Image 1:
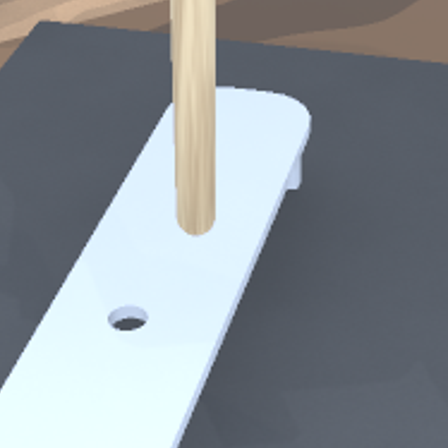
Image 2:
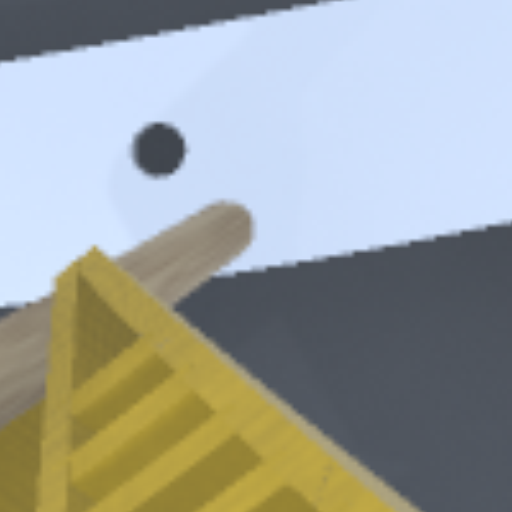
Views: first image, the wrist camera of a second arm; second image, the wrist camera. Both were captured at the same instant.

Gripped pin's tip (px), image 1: (196, 230)
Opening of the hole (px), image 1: (128, 318)
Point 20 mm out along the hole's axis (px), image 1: (115, 207)
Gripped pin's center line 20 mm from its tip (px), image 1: (194, 122)
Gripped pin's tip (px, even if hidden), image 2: (231, 225)
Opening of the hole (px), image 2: (158, 150)
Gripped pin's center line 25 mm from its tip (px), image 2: (164, 269)
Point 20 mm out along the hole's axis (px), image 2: (121, 150)
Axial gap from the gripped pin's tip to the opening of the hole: 11.9 mm
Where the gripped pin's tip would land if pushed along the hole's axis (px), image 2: (245, 219)
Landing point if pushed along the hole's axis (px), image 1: (200, 293)
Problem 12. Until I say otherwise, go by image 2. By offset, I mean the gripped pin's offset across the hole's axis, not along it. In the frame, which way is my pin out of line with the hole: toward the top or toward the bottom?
bottom
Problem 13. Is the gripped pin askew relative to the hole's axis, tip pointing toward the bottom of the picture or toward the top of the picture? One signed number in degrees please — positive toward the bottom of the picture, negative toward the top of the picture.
-6
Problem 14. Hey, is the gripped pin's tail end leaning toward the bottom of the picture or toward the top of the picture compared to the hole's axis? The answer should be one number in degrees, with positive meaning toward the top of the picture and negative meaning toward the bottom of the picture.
-6
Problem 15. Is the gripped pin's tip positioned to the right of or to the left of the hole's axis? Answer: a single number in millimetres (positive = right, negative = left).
9.3
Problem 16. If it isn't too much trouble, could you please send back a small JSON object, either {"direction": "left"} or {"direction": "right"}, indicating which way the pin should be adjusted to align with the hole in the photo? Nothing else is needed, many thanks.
{"direction": "left"}
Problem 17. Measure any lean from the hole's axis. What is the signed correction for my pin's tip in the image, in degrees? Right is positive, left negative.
-6°
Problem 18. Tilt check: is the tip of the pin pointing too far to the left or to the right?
right
